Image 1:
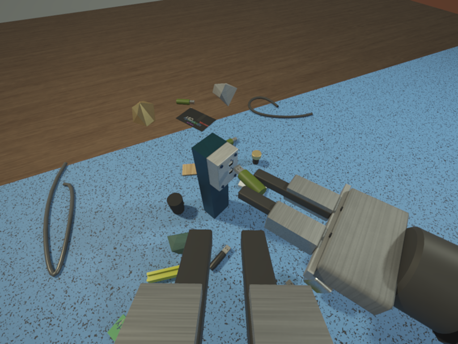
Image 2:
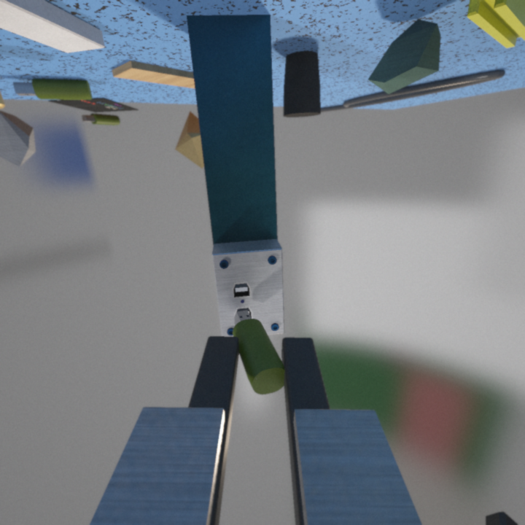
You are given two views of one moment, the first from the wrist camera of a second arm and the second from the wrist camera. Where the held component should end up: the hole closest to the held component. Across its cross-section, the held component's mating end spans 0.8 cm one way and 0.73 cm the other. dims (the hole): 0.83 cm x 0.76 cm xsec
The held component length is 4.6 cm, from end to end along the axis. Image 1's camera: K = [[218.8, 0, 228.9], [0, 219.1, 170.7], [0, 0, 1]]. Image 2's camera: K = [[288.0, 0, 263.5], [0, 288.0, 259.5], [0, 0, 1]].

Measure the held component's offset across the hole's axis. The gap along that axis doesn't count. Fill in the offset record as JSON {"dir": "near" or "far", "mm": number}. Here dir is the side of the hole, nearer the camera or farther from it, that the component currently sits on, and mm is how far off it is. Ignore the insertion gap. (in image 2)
{"dir": "near", "mm": 2.9}

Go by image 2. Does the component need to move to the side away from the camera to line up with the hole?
Yes

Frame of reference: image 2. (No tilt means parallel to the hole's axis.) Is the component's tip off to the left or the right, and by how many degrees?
The left, 11°

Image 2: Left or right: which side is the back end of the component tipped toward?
Right

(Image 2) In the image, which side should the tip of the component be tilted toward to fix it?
Right

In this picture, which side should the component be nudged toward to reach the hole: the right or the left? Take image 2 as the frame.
It should be nudged toward the right.
